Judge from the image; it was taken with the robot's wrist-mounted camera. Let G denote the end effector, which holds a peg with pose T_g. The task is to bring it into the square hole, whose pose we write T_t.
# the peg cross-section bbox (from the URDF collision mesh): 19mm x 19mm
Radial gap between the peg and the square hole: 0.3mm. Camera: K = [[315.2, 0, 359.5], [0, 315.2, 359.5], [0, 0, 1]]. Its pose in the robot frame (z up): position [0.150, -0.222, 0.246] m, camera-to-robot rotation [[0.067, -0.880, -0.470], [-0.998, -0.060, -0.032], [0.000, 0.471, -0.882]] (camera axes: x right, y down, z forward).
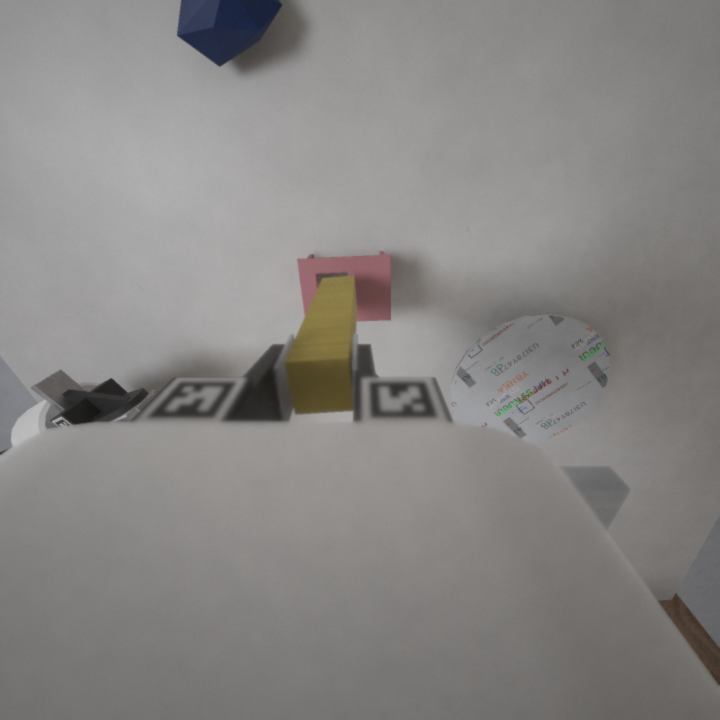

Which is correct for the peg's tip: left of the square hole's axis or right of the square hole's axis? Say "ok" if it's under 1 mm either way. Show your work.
Leading end at (340, 292), square hole at (333, 288)
Gap along the axis ≈ 10.4 mm
Pushed straight in, it lands at (340, 287)
Its miss has a component of 7.0 px right
Scale that way ≈ 1.58 px/mm
Offset = 7.0 / 1.58 = 4.4 mm
Answer: Right
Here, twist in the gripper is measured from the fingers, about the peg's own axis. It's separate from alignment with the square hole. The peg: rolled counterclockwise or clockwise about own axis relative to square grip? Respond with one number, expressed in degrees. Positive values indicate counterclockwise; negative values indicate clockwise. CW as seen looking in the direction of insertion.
+4
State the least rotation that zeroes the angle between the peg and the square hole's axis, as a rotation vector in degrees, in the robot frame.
[0, -1, 0]
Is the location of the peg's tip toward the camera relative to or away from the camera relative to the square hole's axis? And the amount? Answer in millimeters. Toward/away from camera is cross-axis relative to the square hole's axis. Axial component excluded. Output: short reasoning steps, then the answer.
Leading end at (340, 292), square hole at (333, 288)
Gap along the axis ≈ 10.4 mm
Pushed straight in, it lands at (340, 287)
Its miss has a component of 2.8 px toward the camera
Scale that way ≈ 1.54 px/mm
Offset = 2.8 / 1.54 = 1.8 mm
Answer: Toward, 1.8 mm
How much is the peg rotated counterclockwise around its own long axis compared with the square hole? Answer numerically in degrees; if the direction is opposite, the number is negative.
+2
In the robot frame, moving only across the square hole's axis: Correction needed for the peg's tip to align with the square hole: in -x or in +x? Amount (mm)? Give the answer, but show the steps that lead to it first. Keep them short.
Move right ≈ -4.4 mm, along [-0.19, -0.98, 0.00]
Move away from the camera ≈ 1.8 mm, along [-0.98, 0.19, 0.00]
x: -4.4 × -0.19 + 1.8 × -0.98 = -0.9 mm
Answer: -x, 0.9 mm
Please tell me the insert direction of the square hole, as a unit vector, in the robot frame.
[0.00, 0.00, -1.00]
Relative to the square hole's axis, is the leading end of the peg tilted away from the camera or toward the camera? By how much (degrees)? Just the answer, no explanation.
Away, 1°
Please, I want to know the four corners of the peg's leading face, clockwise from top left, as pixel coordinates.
(322, 278), (354, 275), (356, 306), (326, 308)
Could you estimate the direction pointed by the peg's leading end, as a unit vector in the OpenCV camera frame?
[0.00, -0.46, 0.89]
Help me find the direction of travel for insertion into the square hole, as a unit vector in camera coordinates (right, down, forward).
[0.00, -0.47, 0.88]
